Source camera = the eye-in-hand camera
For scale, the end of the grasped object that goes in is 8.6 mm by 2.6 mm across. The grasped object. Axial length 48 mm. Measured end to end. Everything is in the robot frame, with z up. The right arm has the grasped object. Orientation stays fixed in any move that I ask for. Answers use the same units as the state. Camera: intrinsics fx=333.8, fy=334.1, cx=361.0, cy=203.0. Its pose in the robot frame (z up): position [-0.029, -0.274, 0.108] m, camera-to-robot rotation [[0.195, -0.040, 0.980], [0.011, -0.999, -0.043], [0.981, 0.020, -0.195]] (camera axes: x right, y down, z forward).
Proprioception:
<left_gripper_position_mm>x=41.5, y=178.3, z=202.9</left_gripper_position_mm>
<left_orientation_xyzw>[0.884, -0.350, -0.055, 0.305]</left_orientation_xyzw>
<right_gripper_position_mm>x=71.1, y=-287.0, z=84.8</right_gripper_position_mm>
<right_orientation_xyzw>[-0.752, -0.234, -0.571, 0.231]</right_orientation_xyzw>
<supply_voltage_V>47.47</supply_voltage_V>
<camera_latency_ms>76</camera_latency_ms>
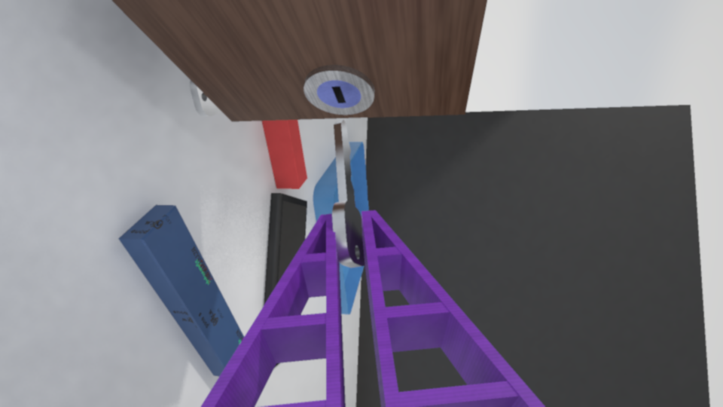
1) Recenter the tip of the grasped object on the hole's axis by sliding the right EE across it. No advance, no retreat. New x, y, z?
x=66.2, y=-285.1, z=84.6
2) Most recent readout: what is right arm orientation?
[-0.752, -0.234, -0.571, 0.231]
